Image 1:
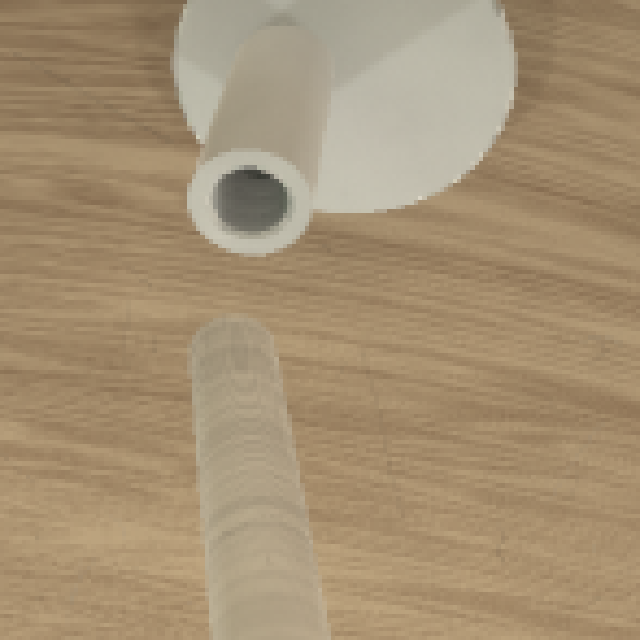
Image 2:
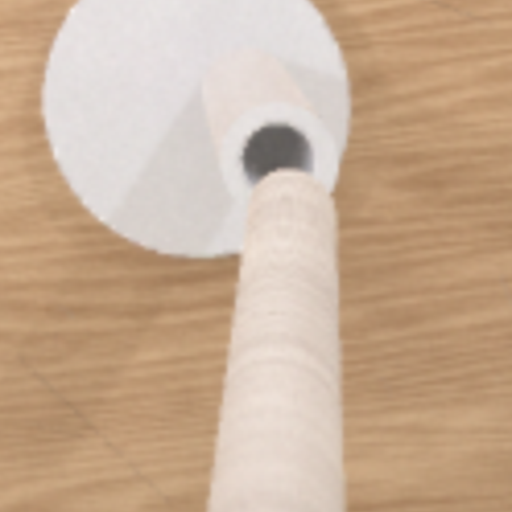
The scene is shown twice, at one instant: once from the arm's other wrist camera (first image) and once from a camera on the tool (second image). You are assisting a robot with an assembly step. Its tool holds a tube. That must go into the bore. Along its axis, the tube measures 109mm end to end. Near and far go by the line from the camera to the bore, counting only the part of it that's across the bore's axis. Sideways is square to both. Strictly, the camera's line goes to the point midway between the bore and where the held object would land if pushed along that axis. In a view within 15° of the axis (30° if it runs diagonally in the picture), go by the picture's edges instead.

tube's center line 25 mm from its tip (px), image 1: (245, 450)
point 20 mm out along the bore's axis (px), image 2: (294, 194)
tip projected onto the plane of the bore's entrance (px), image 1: (261, 221)
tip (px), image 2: (291, 210)
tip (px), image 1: (232, 352)
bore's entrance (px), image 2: (279, 161)
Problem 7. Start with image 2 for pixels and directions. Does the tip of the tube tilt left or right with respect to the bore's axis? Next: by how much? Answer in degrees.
right, 12 degrees
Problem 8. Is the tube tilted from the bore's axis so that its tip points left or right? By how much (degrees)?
right, 12 degrees
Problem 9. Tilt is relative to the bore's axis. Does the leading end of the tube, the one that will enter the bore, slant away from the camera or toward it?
toward
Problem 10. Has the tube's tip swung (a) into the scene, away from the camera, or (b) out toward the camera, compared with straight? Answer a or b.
b
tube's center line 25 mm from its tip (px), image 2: (287, 302)
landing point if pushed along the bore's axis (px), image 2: (263, 145)
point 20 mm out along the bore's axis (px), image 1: (234, 265)
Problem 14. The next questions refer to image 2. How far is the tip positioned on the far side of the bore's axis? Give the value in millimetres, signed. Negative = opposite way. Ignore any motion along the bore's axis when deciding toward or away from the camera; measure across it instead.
-4
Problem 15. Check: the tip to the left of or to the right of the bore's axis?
left
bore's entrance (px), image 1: (249, 203)
